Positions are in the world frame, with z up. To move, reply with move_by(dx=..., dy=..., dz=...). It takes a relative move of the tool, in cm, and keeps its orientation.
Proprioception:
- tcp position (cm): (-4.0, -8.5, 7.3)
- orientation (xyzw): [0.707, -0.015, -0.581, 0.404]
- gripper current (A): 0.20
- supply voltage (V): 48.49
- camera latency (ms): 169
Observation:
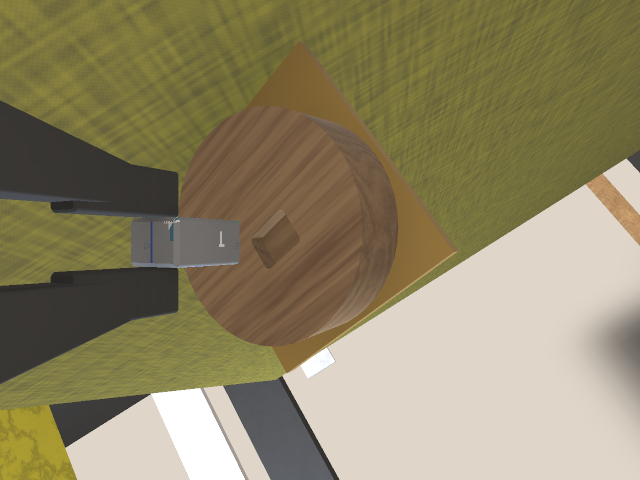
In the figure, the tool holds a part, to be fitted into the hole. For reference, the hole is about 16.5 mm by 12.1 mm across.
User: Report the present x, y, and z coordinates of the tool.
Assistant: (-4.0, -8.5, 7.3)
